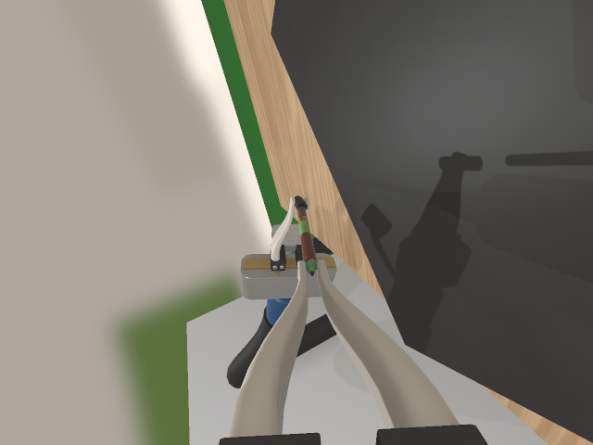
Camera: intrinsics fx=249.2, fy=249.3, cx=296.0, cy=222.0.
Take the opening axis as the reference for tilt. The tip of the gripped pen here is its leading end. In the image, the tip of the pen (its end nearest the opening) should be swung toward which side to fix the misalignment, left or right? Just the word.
left
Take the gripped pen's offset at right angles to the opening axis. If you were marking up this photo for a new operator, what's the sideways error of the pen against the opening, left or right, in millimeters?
Left, 3 mm
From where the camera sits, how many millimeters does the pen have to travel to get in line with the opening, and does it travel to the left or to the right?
3 mm, to the right
